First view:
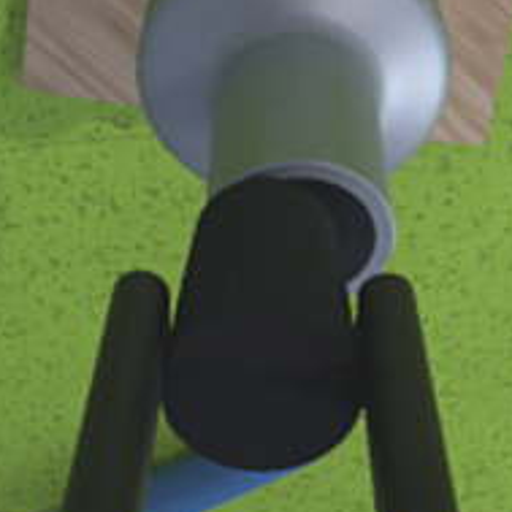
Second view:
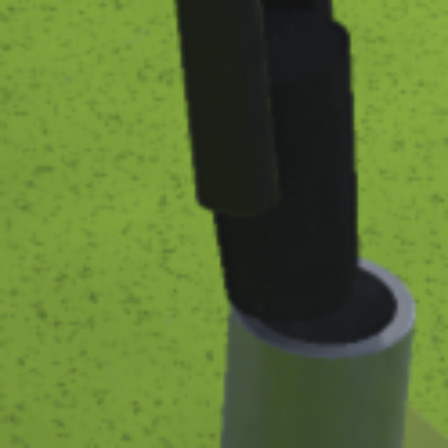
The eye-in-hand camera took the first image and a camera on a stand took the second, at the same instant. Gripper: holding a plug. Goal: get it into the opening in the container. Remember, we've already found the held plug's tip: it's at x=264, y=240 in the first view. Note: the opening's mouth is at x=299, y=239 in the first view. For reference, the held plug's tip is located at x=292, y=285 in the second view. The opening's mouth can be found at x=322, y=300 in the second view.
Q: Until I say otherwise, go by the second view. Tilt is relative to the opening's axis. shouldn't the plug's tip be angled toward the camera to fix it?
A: no
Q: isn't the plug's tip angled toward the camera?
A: yes
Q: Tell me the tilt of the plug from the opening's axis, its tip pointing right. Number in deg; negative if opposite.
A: +8.3
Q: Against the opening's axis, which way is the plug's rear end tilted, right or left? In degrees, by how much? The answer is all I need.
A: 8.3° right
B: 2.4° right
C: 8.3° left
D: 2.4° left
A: C
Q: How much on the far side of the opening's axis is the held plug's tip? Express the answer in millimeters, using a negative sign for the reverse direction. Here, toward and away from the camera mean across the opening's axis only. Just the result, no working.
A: -4
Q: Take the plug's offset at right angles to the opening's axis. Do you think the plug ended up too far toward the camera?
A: Yes
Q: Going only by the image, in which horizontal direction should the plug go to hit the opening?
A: Rightward
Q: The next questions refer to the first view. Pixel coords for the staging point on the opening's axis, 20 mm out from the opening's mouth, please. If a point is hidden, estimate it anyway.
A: x=301, y=324
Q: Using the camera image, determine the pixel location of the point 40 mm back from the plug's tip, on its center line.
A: x=262, y=393
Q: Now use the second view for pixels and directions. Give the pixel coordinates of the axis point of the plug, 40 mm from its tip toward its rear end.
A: x=269, y=46
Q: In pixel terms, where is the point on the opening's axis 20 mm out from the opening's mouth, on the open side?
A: x=331, y=188
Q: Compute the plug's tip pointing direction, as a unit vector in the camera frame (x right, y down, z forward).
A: [0.11, 0.93, 0.36]
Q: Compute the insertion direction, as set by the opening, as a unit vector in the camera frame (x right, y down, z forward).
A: [-0.03, 0.91, 0.41]
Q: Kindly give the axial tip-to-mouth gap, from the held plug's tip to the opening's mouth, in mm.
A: 5 mm
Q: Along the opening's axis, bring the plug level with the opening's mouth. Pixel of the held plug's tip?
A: x=290, y=313
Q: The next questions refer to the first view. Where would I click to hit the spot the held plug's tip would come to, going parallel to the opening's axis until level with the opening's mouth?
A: x=264, y=220
